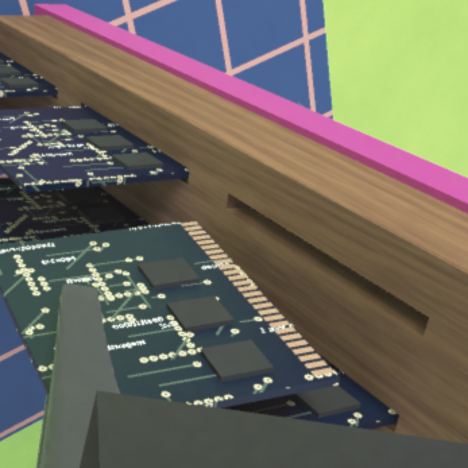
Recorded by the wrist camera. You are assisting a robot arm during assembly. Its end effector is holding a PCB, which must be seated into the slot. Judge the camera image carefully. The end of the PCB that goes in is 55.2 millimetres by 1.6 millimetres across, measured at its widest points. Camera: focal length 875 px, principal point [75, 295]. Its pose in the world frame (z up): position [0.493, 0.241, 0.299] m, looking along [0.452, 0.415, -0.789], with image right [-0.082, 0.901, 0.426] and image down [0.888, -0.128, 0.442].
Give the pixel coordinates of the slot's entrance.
[312, 255]
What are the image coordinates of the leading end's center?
[258, 291]
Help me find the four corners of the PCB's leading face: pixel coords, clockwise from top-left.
[197, 221], [338, 374], [336, 381], [197, 228]
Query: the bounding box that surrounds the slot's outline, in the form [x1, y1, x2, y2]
[225, 193, 429, 336]
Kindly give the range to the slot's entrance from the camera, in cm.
17.0 cm
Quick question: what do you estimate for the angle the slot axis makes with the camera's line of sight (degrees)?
50
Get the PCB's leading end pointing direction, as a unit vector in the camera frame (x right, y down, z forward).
[0.95, -0.14, 0.28]
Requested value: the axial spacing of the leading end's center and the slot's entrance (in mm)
11.3
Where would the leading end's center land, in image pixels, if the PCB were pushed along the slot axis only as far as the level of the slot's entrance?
[306, 283]
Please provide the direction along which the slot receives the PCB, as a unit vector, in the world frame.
[0.00, 1.00, 0.00]
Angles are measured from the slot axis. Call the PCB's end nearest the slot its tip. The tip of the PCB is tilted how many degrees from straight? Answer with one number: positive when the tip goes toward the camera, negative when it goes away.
+9°
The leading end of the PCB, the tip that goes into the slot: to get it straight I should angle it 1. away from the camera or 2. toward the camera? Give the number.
1
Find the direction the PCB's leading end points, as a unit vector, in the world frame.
[-0.08, 0.99, 0.12]
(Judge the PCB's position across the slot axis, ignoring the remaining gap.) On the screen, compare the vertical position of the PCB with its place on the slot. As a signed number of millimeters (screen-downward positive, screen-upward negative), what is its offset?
+5.2 mm
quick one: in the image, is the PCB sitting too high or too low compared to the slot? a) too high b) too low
b
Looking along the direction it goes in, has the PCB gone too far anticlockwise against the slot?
No
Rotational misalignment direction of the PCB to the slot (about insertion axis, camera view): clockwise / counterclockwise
clockwise
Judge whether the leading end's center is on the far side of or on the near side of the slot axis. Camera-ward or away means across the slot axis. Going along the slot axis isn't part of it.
far side
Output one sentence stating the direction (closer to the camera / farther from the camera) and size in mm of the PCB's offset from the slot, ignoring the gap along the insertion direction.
The PCB is 3.0 mm farther from the camera.
